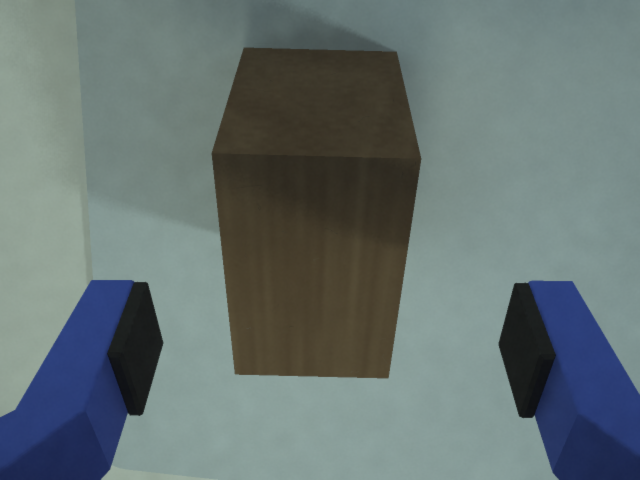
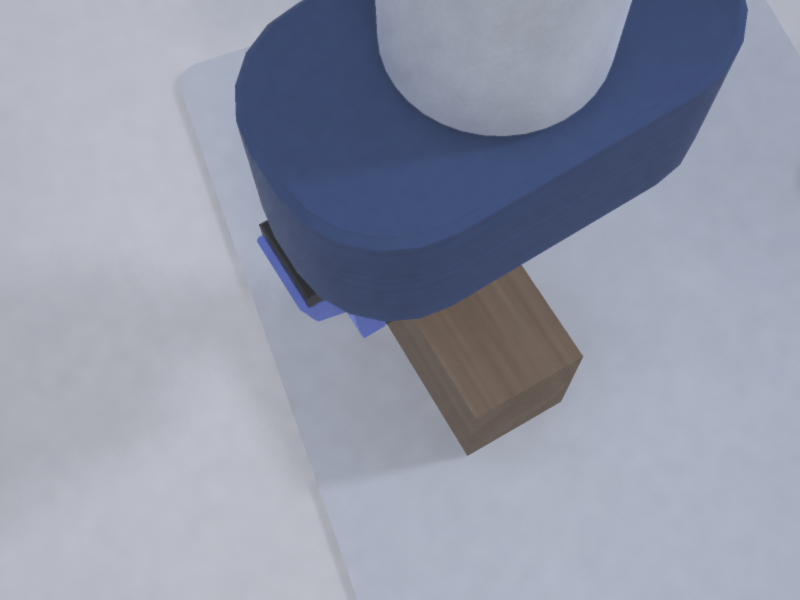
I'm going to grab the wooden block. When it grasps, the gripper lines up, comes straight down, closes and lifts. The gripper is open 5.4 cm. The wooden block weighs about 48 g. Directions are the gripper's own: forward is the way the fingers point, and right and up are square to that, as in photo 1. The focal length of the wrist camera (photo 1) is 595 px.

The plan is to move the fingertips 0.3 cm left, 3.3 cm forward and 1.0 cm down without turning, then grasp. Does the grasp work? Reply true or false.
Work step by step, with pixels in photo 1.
Open fingertips: (186, 232) and (444, 232)
Their height above the table: 2.7 cm
Way in: clear.
The fingers overlap it by 1.7 cm from their tips.
Width at the pads: 3.2 cm
Once gripped, the pads press on it head-on.
Weight: about 48 g
Center of mass: (316, 212), 0.1 cm horizontally from the middle of where it's gripped
The pads can hold that.
Answer: true

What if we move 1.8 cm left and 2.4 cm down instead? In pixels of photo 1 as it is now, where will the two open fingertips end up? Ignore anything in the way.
(80, 404) and (378, 406)

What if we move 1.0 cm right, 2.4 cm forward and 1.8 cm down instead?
(245, 290) and (510, 291)

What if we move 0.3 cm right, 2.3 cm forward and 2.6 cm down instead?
(215, 318) and (469, 319)

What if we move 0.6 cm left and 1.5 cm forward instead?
(144, 250) and (452, 251)

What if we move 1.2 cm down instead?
(169, 363) and (491, 364)

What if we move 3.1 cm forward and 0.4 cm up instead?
(190, 183) and (471, 182)
